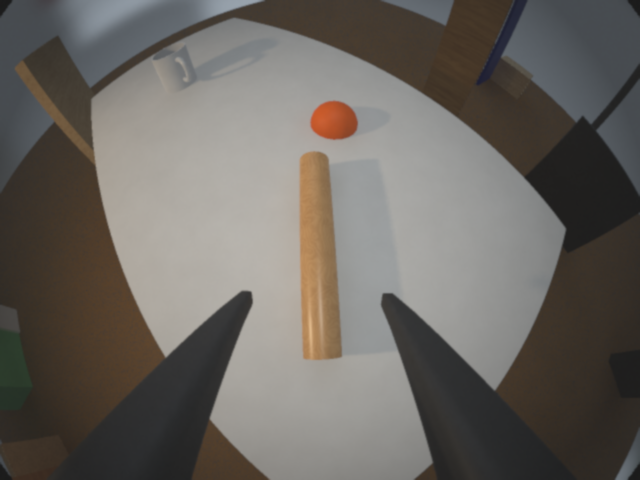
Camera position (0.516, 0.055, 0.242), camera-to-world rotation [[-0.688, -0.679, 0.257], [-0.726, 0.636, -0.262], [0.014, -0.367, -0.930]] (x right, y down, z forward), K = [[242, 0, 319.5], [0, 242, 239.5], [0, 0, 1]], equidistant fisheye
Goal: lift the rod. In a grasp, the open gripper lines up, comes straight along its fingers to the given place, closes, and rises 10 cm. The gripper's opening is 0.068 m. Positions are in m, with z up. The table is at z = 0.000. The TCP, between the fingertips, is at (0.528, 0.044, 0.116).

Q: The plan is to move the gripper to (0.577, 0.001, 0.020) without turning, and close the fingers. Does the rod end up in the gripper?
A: Yes

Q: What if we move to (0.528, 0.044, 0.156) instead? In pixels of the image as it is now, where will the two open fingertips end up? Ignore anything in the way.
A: (226, 281) and (408, 284)

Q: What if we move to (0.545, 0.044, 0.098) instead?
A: (243, 281) and (354, 284)

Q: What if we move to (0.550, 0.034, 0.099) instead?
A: (249, 264) and (359, 266)

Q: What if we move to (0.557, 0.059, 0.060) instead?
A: (233, 292) and (320, 296)

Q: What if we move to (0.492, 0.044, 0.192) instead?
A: (271, 375) and (534, 343)

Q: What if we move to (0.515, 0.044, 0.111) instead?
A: (270, 316) and (394, 316)

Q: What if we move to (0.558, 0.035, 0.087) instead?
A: (246, 262) and (347, 264)

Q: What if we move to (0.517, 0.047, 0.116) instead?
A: (261, 318) and (391, 319)
